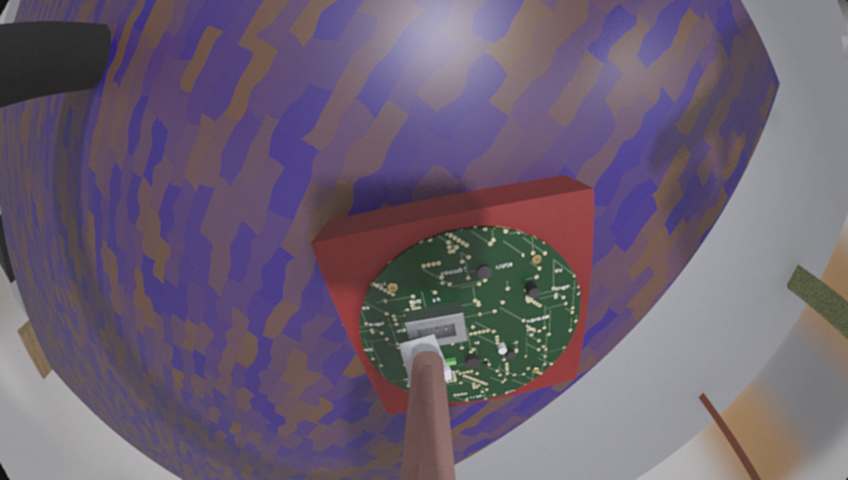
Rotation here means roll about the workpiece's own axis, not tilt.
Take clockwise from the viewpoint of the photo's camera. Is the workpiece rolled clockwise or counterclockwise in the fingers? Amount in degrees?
Counterclockwise, 8°
